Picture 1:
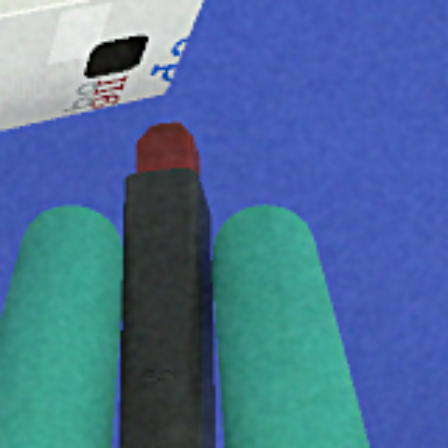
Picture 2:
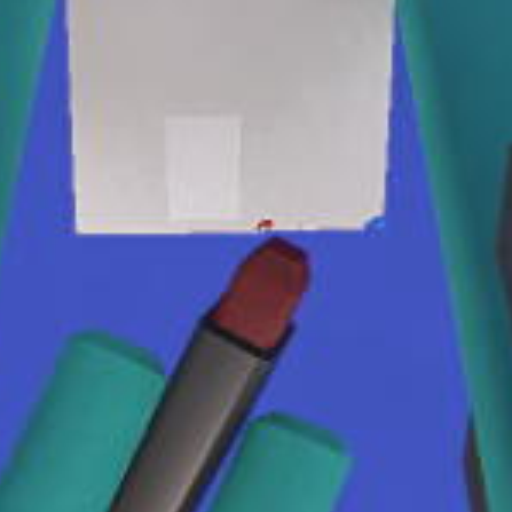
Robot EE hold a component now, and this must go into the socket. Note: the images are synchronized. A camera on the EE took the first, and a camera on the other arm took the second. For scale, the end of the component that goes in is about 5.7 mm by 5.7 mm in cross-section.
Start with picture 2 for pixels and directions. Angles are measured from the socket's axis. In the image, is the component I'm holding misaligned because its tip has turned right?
Yes
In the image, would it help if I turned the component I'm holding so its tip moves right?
No
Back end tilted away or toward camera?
toward
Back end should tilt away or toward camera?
away
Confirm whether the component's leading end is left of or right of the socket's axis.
Right
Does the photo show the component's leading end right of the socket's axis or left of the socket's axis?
Right
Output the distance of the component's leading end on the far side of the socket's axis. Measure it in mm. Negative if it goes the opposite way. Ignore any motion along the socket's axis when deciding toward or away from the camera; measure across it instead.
1.5
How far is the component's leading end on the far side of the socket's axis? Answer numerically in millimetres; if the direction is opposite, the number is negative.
1.5
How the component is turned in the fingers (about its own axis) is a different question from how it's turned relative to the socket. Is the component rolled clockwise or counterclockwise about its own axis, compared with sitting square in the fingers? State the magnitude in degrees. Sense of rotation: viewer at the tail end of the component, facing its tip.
11° counterclockwise
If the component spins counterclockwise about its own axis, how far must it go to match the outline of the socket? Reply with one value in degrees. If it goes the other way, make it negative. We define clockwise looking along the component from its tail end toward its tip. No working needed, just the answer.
-23
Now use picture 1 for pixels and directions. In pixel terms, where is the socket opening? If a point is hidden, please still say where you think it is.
(116, 56)
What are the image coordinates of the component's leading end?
(168, 133)
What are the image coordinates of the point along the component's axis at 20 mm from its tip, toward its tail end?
(168, 310)
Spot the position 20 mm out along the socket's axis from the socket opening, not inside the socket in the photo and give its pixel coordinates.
(192, 226)
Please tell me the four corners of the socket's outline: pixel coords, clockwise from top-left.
(93, 45), (149, 33), (136, 68), (83, 79)
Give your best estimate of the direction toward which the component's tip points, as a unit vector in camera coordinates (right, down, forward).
[0.00, -0.83, 0.56]
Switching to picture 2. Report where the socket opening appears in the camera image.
(261, 161)
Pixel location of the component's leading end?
(287, 249)
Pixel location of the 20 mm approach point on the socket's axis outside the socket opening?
(258, 362)
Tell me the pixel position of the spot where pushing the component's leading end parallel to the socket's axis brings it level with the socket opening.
(289, 153)
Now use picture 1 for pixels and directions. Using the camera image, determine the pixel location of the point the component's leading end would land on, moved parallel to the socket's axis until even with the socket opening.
(134, 59)
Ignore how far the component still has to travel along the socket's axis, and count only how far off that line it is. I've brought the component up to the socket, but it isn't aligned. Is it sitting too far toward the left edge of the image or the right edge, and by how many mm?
The right edge, 1.6 mm
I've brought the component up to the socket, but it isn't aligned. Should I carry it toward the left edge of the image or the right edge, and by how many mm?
The left edge, 1.6 mm
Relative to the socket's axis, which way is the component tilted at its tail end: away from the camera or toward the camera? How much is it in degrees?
14° toward
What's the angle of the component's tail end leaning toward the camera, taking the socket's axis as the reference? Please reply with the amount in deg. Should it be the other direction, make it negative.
14
